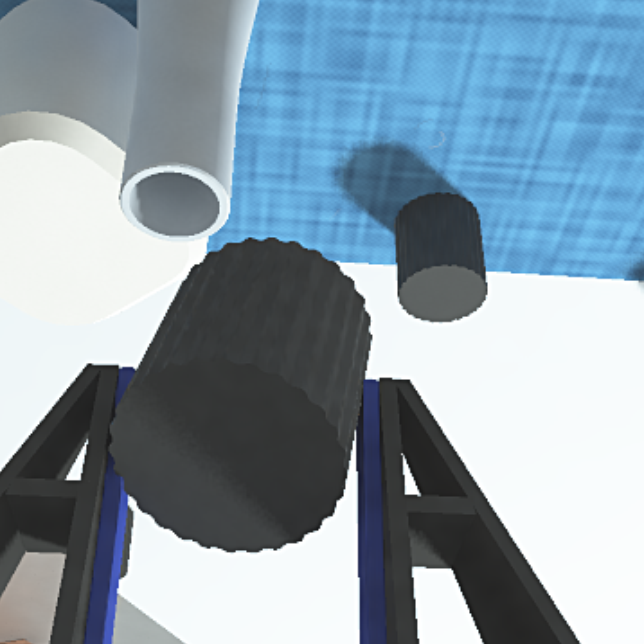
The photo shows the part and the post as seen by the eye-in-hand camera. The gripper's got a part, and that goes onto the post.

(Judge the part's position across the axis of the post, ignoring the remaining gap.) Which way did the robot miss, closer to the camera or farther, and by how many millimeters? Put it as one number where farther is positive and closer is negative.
-4.5 mm
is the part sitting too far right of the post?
yes
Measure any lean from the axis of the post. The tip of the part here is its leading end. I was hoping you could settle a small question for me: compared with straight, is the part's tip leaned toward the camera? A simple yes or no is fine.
No
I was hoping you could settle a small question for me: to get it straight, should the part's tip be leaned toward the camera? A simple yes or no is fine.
Yes
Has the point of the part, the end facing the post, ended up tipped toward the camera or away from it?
Away from it
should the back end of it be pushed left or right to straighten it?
right
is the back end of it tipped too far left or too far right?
left
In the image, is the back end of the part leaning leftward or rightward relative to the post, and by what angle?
Leftward, 10.1°
